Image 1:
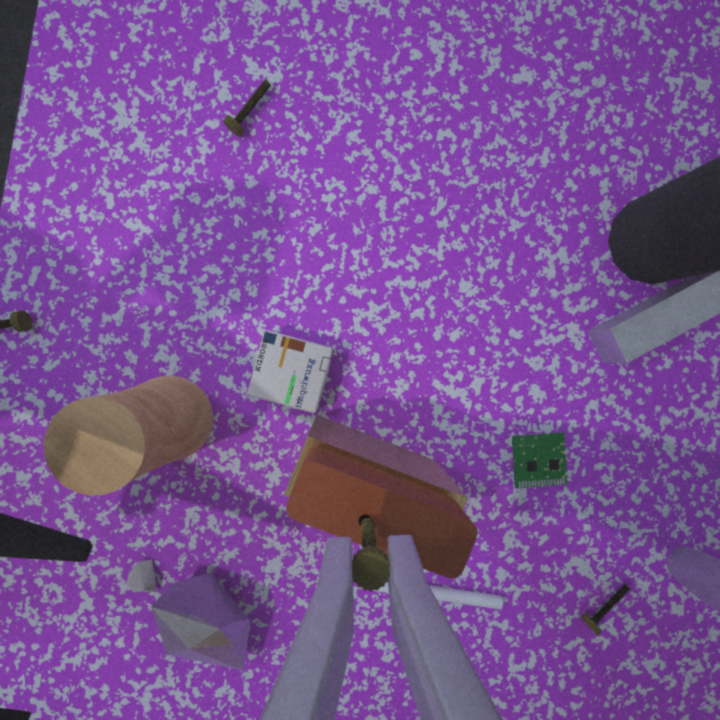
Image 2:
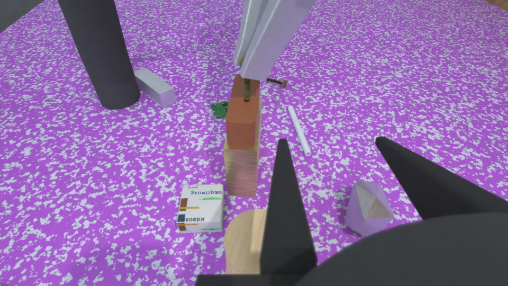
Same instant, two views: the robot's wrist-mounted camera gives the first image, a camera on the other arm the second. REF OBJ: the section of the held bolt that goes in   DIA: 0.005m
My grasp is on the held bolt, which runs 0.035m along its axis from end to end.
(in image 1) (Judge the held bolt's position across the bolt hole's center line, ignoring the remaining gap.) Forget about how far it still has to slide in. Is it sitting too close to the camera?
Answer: No

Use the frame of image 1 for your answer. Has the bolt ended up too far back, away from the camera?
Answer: Yes

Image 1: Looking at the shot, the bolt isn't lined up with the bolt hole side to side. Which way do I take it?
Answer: Left

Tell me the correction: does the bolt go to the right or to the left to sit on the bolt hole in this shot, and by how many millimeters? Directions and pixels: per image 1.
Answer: To the left, 0.9 millimeters

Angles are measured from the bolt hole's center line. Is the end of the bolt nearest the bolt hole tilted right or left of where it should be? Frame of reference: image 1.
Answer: right
